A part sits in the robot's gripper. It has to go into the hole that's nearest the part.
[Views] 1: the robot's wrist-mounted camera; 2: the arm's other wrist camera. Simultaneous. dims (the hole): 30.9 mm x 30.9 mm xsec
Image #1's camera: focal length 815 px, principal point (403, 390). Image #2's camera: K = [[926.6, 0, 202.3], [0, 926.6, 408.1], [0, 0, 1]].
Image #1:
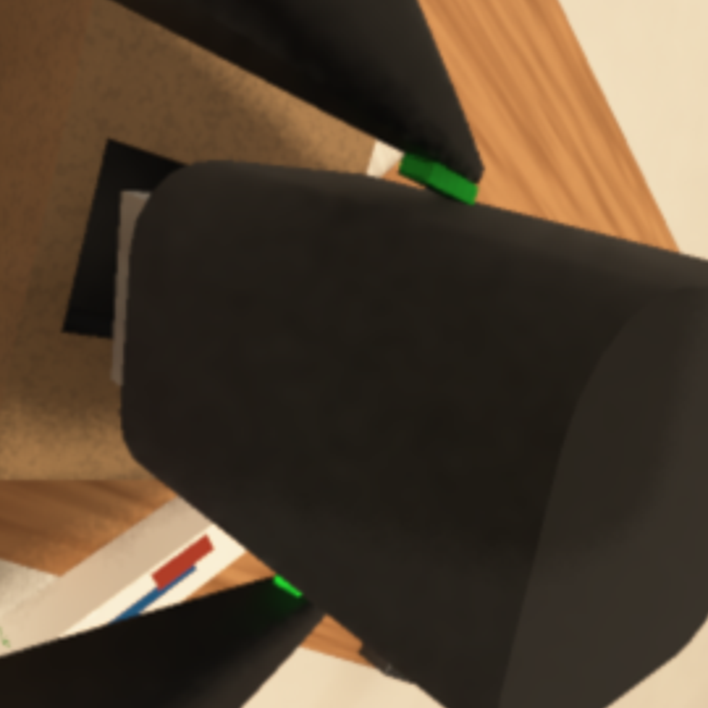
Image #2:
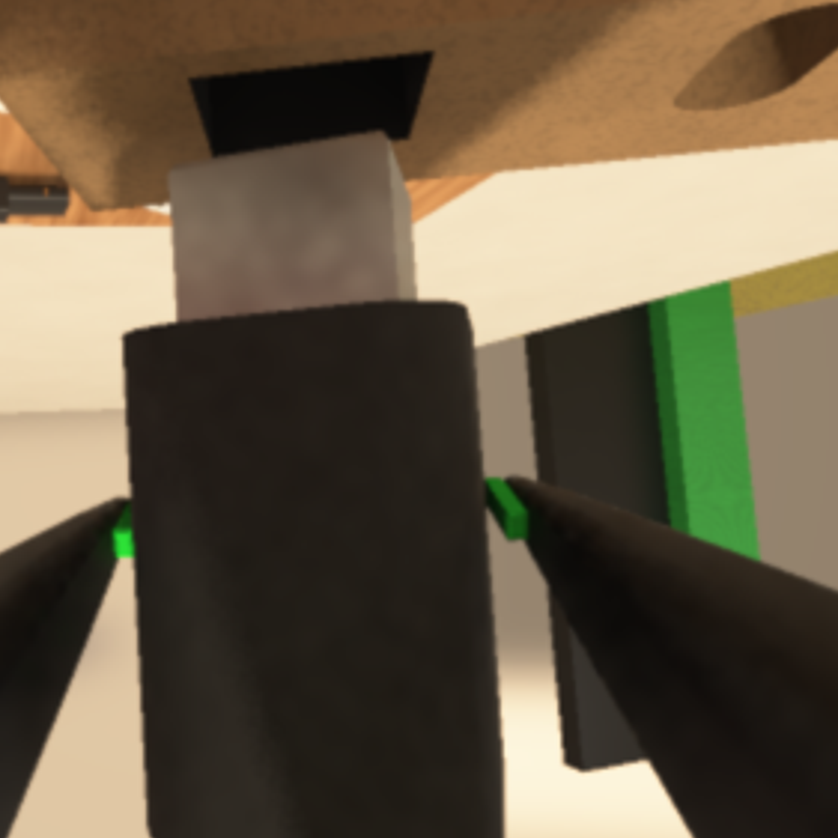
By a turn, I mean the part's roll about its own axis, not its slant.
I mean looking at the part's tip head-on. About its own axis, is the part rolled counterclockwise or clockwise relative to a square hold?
clockwise

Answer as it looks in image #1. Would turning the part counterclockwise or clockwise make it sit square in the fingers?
clockwise

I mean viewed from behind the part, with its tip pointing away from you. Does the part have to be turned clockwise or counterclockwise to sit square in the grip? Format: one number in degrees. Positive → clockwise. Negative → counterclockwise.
11.5
